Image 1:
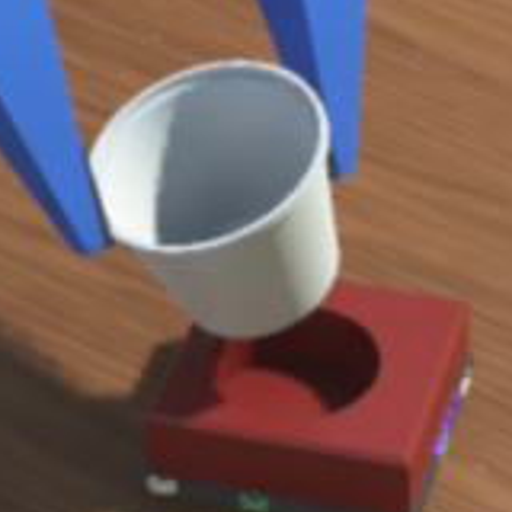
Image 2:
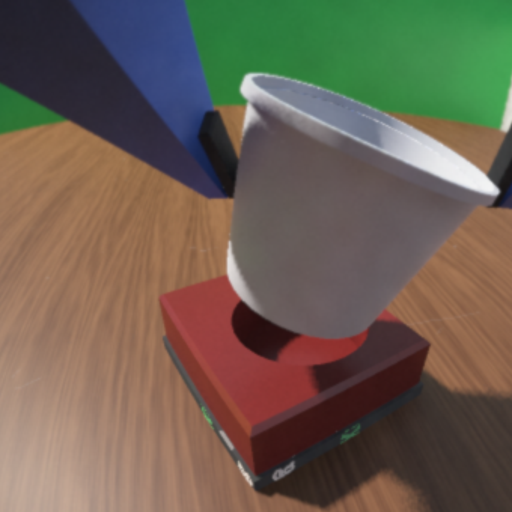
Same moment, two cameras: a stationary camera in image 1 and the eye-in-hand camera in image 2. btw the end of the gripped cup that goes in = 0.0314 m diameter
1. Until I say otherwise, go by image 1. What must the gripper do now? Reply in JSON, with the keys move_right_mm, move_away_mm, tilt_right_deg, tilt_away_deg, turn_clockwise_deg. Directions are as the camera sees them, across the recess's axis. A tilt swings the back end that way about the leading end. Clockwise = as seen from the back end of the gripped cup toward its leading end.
{"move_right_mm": 6.1, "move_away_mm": -7.9, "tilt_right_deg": 15, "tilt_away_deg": 9, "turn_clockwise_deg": 0}
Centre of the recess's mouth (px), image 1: [294, 361]
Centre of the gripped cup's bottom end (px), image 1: [259, 272]
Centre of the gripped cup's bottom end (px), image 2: [303, 282]
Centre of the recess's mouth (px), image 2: [300, 317]
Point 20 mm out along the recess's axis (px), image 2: [305, 242]
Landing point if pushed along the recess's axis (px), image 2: [300, 344]
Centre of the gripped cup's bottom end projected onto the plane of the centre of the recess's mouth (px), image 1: [262, 336]

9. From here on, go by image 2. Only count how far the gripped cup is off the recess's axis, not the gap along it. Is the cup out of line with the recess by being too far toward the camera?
Yes

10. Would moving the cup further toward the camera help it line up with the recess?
No
